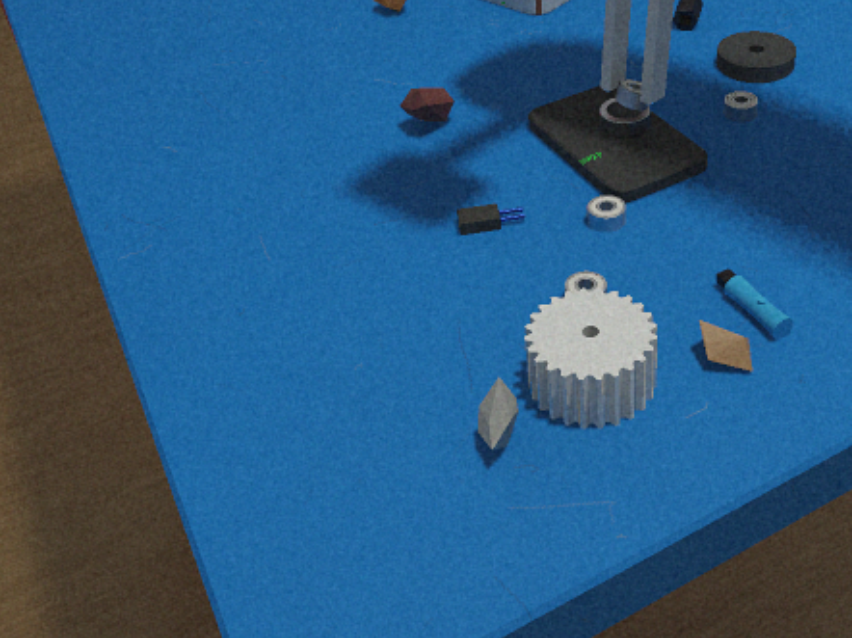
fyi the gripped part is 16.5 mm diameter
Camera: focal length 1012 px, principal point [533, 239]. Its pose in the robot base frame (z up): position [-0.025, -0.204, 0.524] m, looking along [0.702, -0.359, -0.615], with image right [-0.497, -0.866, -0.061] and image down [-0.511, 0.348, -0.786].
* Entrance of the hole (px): [625, 109]
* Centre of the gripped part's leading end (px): [631, 102]
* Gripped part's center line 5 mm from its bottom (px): [634, 92]
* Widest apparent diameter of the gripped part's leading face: 35 px
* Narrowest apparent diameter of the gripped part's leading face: 13 px
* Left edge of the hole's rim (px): [606, 109]
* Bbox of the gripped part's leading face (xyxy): [614, 93, 648, 110]
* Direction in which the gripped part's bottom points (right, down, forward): [-0.26, 0.82, 0.50]
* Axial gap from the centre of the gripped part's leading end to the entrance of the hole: 4.9 mm
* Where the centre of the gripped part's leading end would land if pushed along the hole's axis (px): [631, 111]
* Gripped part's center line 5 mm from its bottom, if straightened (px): [631, 92]
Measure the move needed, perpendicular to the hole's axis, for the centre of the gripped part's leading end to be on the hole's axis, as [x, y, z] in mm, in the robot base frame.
[3.3, 1.4, 0.0]
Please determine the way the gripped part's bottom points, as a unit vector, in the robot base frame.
[0.06, 0.33, -0.94]
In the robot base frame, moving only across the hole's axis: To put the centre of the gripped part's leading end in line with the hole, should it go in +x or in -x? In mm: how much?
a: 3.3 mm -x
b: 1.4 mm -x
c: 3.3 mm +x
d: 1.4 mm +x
c
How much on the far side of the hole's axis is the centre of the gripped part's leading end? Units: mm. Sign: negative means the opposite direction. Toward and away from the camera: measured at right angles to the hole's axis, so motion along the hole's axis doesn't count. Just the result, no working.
-2.0
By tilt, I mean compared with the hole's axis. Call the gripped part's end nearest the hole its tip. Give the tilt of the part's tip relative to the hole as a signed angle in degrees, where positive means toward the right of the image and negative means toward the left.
-18°
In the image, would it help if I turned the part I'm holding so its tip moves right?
Yes
